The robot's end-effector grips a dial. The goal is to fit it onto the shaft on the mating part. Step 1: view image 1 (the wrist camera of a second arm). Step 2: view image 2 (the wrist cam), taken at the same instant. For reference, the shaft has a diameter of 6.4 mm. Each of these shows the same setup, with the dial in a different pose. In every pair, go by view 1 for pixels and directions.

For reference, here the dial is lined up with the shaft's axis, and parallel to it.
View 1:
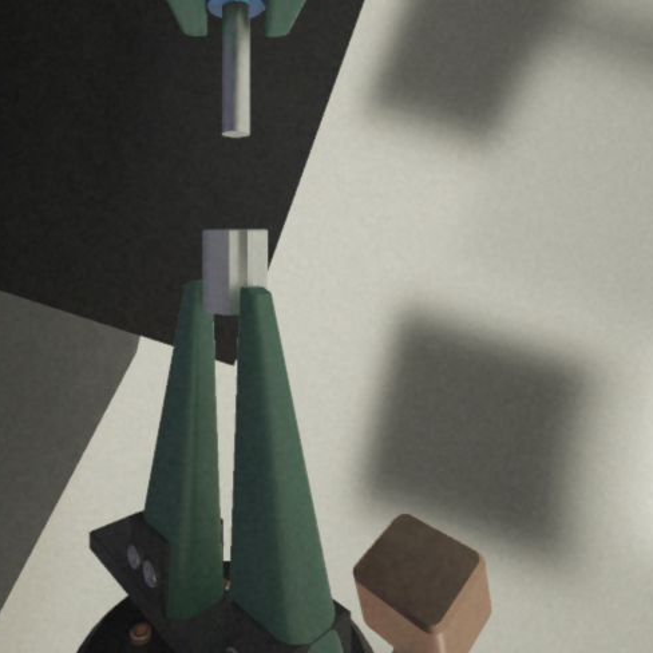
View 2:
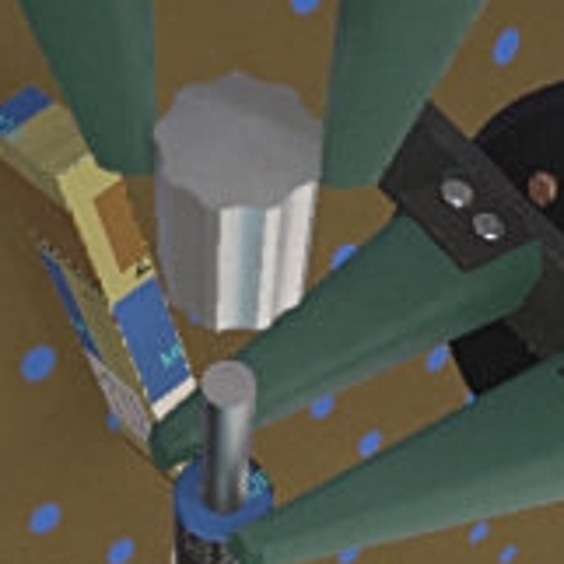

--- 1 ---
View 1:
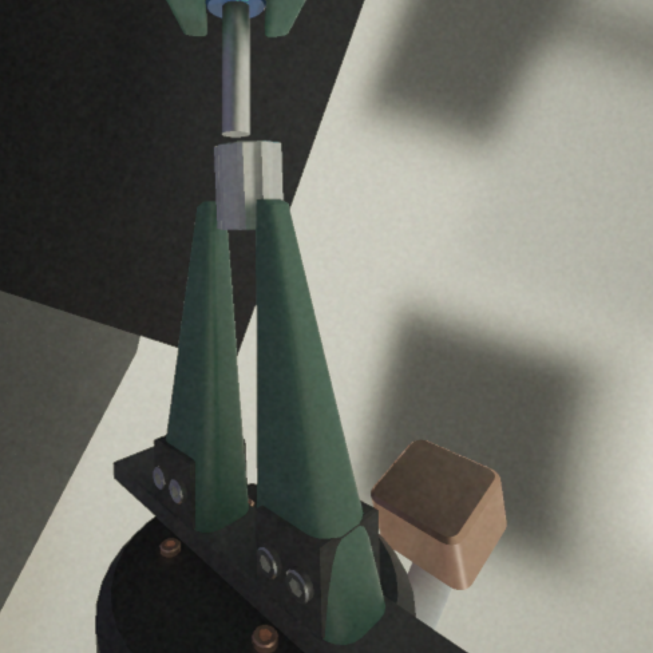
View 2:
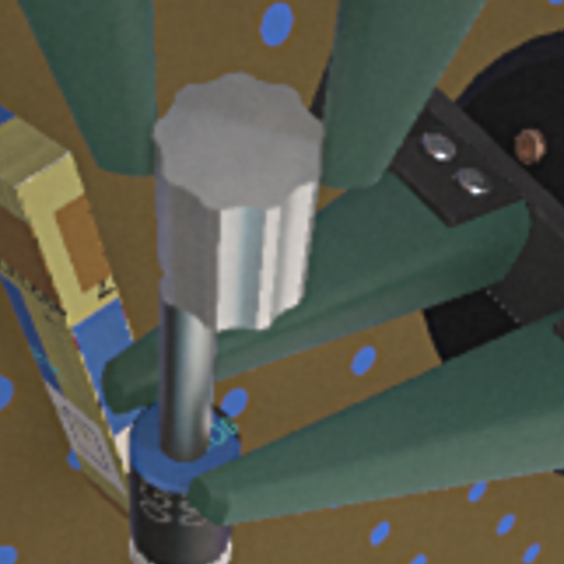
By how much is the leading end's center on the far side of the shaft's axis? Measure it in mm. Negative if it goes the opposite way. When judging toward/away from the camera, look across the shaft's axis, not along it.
-3

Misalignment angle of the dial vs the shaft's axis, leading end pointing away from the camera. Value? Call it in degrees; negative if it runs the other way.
-3.8

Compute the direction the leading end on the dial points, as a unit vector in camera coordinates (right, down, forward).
[-0.04, -1.00, -0.07]

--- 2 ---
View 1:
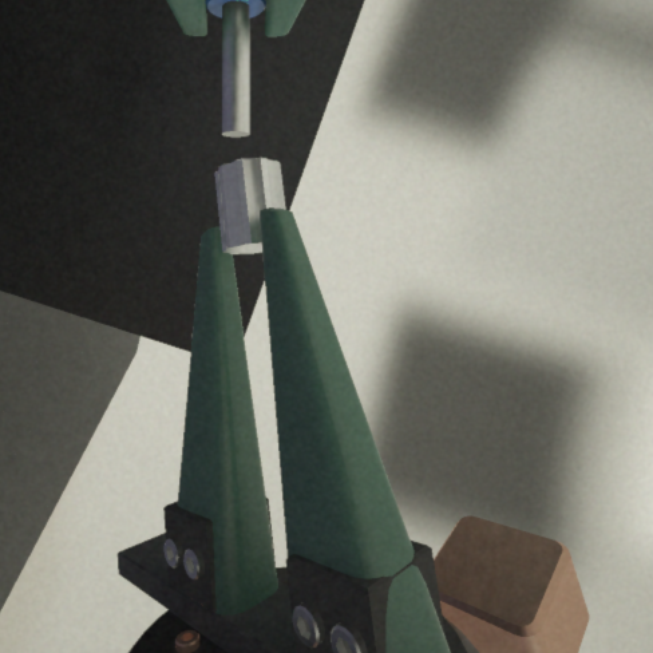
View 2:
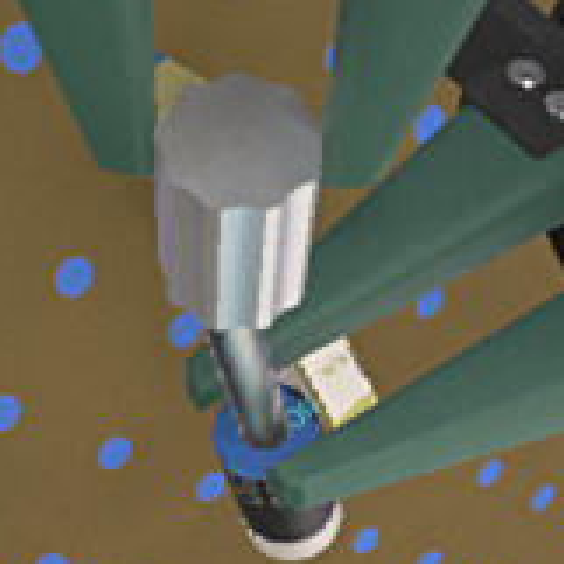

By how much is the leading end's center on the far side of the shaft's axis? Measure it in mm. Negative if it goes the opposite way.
-1

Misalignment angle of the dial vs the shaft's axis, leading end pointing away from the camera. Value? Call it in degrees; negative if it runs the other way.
10.0

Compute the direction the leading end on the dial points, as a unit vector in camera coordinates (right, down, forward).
[-0.10, -0.98, 0.17]

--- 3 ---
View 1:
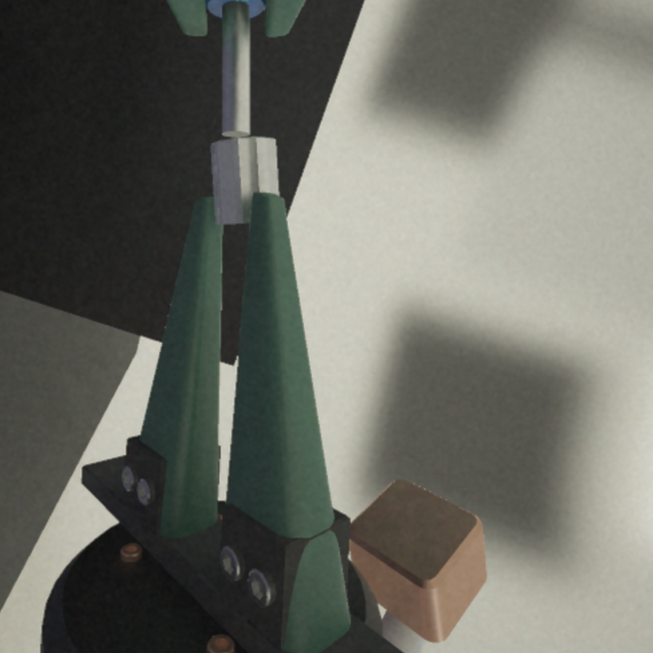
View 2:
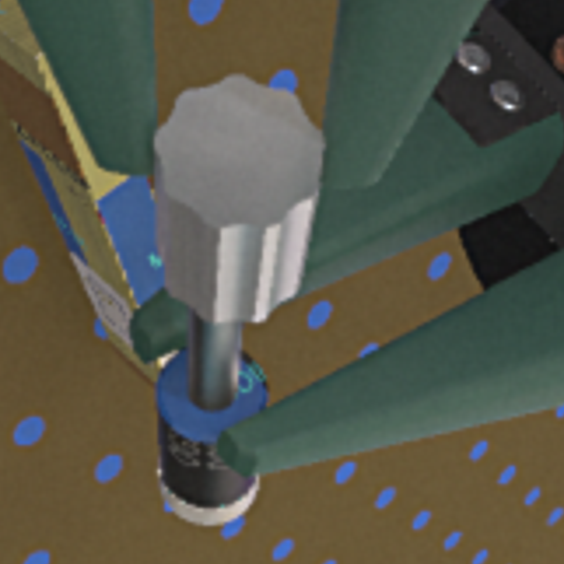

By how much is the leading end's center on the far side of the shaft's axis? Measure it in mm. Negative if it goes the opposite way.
0

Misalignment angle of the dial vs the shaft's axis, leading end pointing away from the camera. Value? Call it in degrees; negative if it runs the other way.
-2.2

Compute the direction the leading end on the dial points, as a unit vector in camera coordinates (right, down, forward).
[-0.06, -1.00, -0.04]

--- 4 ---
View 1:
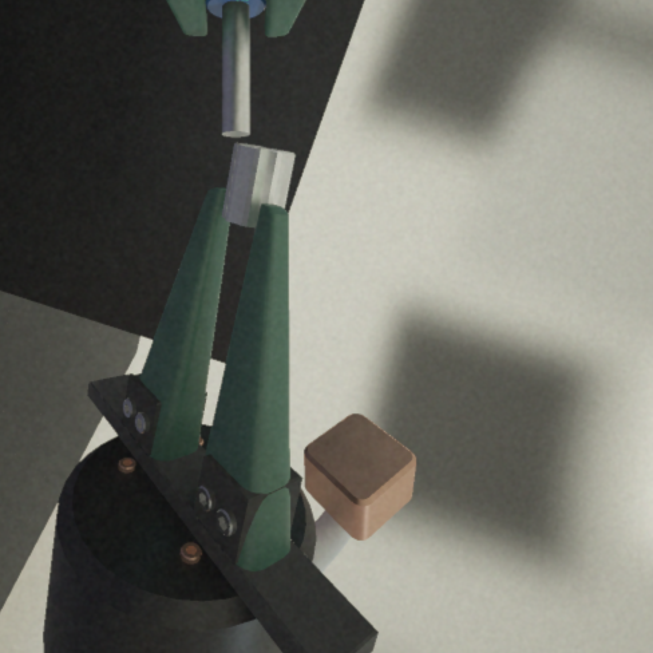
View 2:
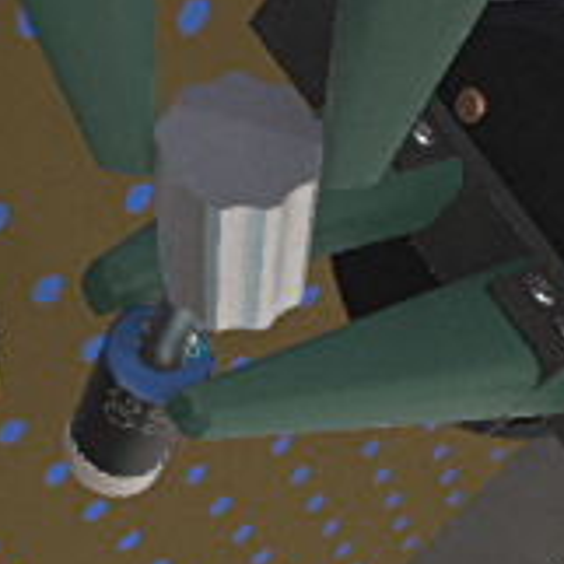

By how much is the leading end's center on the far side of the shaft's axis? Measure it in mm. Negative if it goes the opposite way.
6

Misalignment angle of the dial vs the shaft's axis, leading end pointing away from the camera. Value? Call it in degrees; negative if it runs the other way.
-12.1

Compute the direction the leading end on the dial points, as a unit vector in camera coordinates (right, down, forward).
[0.18, -0.96, -0.21]
